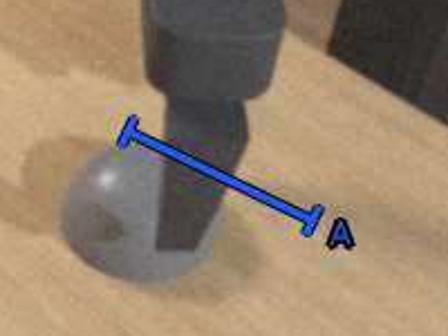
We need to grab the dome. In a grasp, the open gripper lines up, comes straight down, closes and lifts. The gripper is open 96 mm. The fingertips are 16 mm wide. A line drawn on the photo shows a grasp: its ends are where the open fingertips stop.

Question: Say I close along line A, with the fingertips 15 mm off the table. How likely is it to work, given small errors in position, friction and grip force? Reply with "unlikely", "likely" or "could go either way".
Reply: unlikely
